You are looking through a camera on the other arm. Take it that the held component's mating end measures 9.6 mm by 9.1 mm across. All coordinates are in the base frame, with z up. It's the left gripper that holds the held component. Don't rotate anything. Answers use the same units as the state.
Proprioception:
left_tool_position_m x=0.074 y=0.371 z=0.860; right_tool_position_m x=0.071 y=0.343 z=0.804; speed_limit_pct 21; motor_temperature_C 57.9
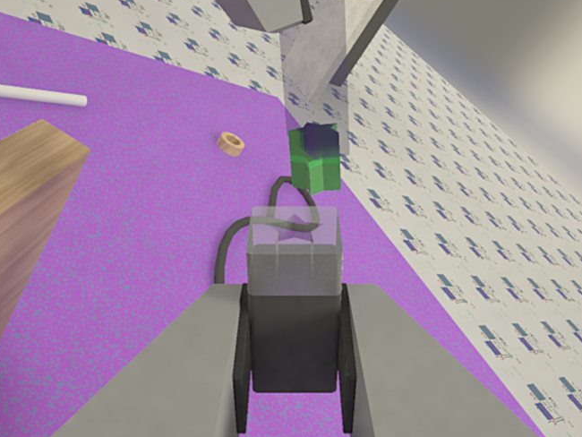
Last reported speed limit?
21%

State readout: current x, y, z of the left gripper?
x=0.074 y=0.371 z=0.860
